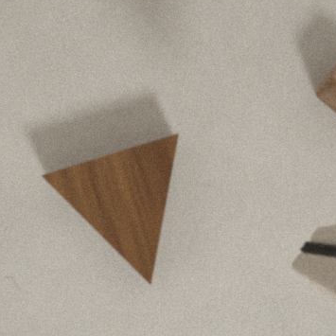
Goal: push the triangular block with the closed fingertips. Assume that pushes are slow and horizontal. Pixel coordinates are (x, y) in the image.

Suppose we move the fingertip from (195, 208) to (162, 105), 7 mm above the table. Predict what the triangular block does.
It slides, and turns counterclockwise by about 20° (seen from above).
